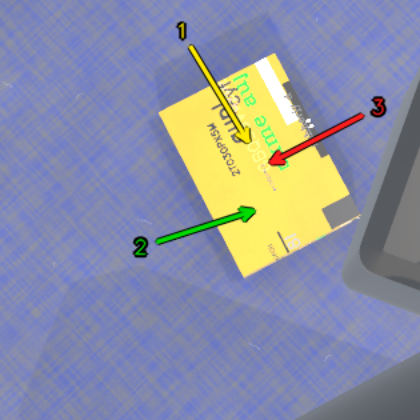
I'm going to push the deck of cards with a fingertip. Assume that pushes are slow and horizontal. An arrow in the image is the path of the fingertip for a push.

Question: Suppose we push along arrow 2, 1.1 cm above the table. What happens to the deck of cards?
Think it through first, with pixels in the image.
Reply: The push goes from [158, 241] to [252, 211].
In the image, it goes mostly right.
The center of mass is at [259, 166].
The push's line passes below the center of mass.
Pushing right, below the center of mass, turns it counterclockwise.
Answer: It slides, and turns counterclockwise by about 25° (seen from above).
